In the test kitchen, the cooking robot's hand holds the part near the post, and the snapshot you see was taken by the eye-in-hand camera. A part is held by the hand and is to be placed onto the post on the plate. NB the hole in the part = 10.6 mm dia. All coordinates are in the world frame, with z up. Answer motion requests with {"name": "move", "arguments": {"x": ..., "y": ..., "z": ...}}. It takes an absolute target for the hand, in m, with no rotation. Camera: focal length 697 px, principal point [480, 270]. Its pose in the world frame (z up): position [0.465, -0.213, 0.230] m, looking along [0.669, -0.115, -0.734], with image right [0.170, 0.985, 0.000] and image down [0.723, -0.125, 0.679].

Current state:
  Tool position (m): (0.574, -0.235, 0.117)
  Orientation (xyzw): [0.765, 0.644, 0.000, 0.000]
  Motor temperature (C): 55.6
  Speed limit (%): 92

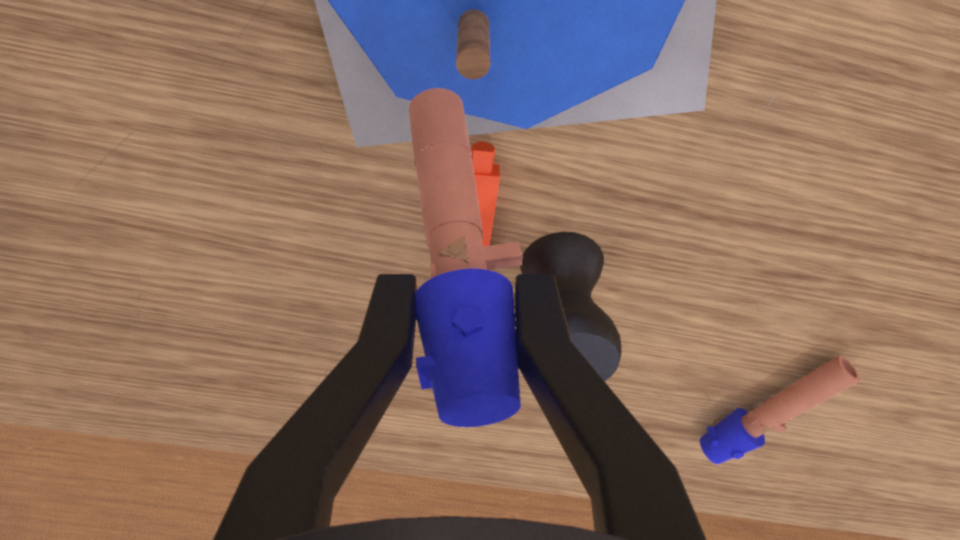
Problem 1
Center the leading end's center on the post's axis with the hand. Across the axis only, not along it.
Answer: {"name": "move", "arguments": {"x": 0.570, "y": -0.224, "z": 0.117}}
